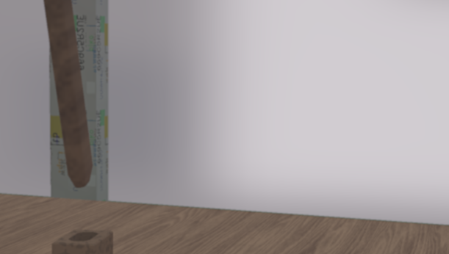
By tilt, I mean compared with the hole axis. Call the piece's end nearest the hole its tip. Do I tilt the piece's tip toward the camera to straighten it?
Yes.

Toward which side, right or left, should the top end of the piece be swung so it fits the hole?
right

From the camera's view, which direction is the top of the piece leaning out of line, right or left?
Left
